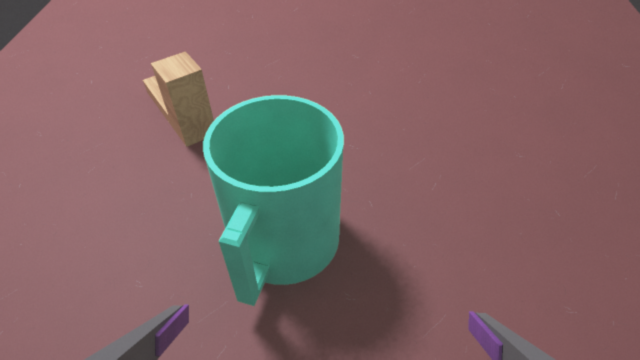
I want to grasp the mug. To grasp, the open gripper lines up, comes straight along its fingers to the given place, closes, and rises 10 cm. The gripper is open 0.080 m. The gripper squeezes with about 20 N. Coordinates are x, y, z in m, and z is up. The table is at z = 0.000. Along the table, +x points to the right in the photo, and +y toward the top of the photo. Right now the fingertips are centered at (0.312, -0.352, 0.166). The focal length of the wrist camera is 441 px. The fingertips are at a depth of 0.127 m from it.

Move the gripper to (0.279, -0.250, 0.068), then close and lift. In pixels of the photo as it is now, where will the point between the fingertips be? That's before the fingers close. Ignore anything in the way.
(270, 226)

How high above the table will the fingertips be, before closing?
0.068 m

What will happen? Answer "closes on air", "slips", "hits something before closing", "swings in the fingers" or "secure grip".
secure grip

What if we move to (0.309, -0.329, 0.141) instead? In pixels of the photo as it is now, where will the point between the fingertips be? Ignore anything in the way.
(318, 288)

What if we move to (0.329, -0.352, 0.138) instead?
(378, 353)

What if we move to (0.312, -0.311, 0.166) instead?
(326, 204)

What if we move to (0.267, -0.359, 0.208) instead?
(108, 262)
